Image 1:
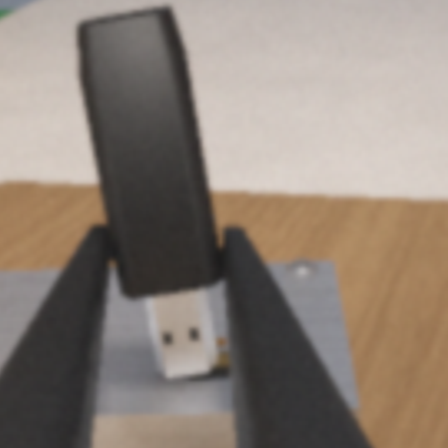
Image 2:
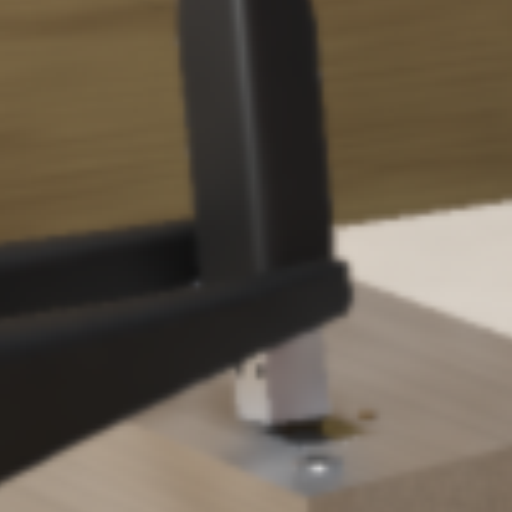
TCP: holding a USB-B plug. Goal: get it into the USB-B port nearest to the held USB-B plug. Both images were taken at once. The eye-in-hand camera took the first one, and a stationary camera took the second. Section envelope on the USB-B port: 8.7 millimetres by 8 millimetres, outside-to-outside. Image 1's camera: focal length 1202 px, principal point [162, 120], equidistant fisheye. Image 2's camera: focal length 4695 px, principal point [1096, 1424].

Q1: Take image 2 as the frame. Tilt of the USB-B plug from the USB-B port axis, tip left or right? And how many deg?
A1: 1° right
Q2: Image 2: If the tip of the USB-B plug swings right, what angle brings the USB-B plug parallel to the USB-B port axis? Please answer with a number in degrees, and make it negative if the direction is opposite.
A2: -1
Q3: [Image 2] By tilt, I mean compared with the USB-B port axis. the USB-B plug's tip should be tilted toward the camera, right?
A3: no
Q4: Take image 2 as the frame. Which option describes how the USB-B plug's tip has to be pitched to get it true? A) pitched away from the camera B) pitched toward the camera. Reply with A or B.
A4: A
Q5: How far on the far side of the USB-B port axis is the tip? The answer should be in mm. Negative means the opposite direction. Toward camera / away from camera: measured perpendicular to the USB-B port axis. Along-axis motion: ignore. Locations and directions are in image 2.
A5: +2.5
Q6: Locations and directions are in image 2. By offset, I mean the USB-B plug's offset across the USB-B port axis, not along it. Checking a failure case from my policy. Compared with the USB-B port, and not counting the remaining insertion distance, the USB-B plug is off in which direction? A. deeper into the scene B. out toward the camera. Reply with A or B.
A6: A
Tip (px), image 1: [188, 365]
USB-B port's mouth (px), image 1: [219, 364]
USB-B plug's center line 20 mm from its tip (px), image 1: [162, 224]
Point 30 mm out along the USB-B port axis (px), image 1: [208, 151]
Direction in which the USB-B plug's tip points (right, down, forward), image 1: [0.17, 0.97, 0.18]
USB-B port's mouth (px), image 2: [315, 430]
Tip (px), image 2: [280, 417]
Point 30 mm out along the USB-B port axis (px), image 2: [298, 154]
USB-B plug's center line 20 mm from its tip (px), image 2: [264, 230]
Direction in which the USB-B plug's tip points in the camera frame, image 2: [0.02, 0.92, 0.38]
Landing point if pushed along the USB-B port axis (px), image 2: [281, 424]
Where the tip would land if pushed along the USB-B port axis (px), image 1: [188, 370]
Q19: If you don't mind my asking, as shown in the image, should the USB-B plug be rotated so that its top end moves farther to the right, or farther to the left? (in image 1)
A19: Its top end should move 7° farther to the right.
